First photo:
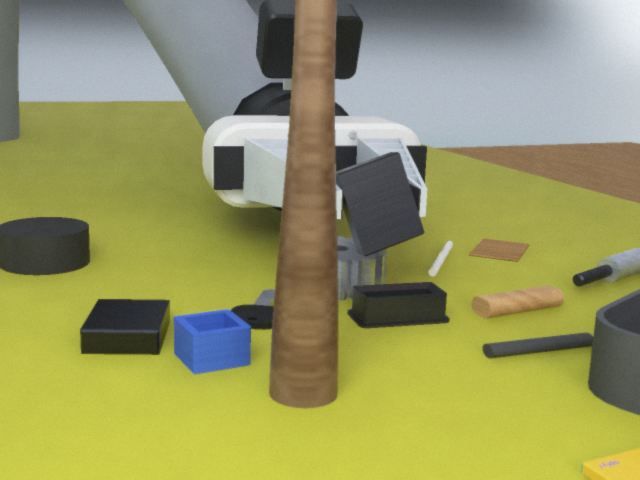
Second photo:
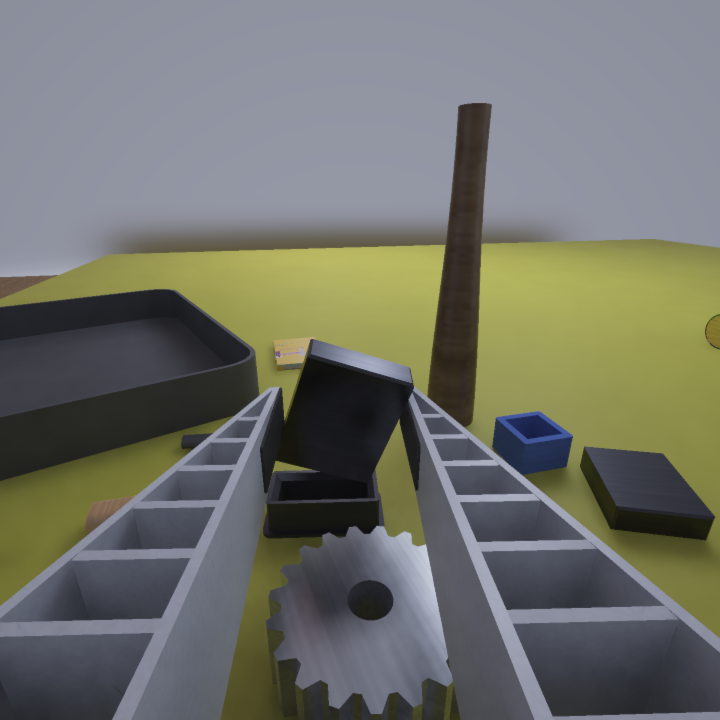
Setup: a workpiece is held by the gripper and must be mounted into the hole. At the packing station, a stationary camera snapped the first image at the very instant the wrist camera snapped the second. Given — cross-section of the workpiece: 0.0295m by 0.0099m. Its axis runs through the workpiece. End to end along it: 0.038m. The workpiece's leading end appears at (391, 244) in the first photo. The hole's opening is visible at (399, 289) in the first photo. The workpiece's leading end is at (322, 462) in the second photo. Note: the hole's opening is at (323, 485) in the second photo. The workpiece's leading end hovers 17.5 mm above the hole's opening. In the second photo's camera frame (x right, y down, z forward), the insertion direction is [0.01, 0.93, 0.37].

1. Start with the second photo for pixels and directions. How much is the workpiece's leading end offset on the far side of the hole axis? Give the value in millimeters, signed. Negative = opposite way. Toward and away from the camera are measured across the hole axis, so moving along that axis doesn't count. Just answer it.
-11.7
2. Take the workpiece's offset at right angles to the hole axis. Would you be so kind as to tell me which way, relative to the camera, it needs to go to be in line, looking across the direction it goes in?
Away from the camera
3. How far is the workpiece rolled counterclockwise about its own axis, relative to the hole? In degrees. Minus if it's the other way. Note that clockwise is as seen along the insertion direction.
-1
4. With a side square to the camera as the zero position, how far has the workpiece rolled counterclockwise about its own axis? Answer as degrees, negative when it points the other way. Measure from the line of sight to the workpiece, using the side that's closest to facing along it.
11
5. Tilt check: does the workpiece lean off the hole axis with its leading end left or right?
left
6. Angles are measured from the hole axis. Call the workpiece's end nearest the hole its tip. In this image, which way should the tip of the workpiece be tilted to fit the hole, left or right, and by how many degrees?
Right, 18 degrees
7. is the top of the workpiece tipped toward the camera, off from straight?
yes
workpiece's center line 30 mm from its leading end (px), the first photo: (370, 180)
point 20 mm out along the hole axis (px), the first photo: (402, 245)
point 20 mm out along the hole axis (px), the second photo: (321, 435)
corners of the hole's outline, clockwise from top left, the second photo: (281, 476), (366, 474), (368, 494), (277, 497)
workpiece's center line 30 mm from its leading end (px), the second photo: (352, 385)
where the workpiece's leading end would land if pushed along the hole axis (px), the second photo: (324, 507)
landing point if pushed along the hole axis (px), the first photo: (389, 282)
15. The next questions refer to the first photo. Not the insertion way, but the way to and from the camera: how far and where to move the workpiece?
10.7 mm closer to the camera
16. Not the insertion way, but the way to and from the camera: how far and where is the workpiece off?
10.7 mm too far from the camera
